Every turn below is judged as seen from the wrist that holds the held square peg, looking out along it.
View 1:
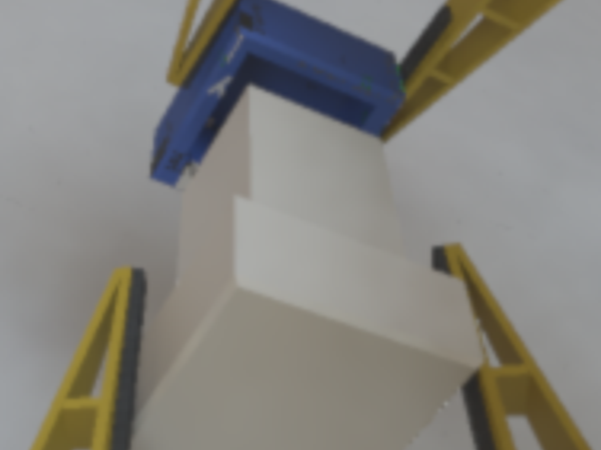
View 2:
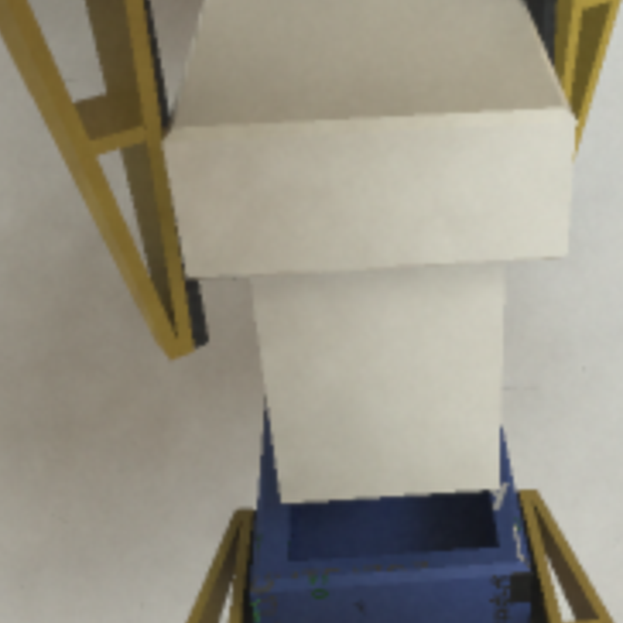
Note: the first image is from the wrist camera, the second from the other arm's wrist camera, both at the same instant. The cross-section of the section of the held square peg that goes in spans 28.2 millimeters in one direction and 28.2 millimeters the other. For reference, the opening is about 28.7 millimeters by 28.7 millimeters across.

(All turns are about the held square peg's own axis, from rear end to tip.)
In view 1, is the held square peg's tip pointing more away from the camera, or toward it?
Away
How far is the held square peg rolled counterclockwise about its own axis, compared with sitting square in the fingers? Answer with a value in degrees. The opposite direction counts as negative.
-31
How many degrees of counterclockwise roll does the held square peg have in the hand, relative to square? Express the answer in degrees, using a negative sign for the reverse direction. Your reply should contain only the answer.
-31
